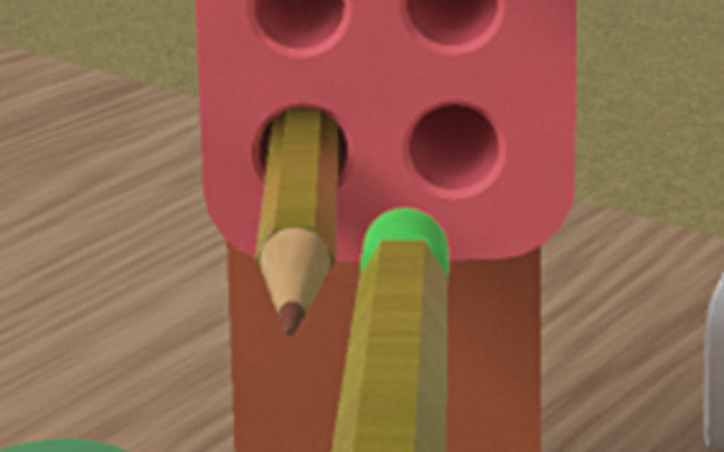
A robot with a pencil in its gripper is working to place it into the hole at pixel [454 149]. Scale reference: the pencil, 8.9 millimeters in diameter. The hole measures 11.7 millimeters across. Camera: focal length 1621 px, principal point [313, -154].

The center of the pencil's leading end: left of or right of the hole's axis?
left

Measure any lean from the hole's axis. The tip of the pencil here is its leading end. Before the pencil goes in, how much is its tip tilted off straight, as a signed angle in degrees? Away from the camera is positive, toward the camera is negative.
+5°

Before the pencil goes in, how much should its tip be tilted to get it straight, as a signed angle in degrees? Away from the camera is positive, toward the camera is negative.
-5°

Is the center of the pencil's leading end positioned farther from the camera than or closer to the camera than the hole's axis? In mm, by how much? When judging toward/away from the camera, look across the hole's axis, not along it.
closer, 4.2 mm

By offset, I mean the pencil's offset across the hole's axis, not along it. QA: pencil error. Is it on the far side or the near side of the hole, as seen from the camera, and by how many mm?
Near side, 4.2 mm

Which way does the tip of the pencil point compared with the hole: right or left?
Right
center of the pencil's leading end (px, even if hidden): [406, 246]
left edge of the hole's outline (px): [409, 155]
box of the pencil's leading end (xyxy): [374, 214, 438, 277]
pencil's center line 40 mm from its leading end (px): [392, 413]
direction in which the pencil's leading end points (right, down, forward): [0.09, -0.10, 0.99]
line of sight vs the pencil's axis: 20°
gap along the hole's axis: 36.8 mm
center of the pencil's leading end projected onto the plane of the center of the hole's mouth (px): [395, 125]
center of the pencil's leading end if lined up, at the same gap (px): [476, 274]
